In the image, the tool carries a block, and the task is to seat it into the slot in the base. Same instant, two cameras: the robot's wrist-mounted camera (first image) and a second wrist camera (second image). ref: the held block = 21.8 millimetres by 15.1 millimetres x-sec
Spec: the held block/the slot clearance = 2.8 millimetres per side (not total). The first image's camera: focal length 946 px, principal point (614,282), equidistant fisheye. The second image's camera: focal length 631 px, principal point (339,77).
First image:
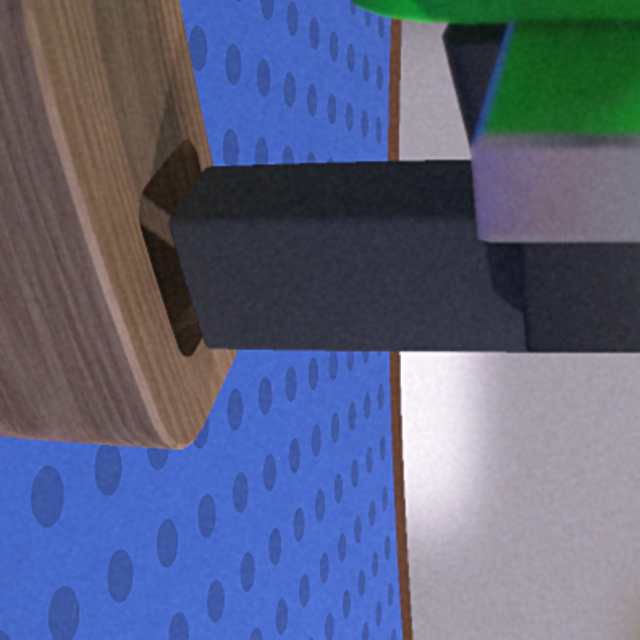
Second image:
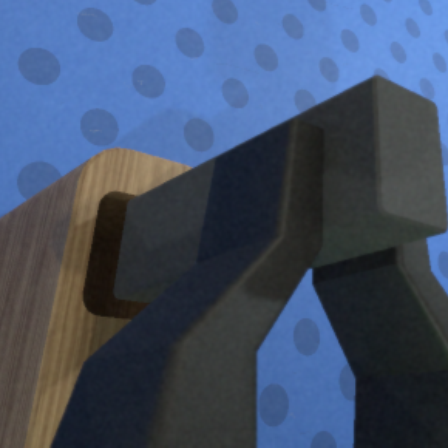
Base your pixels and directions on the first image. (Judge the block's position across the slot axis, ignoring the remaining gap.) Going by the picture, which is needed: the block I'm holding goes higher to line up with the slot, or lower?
higher

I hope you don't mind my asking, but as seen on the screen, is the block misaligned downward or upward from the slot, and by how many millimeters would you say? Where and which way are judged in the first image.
Downward, 1.4 mm

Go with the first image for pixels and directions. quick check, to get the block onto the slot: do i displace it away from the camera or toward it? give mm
away from the camera, 1.5 mm

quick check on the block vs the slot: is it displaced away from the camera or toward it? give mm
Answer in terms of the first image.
toward the camera, 1.5 mm
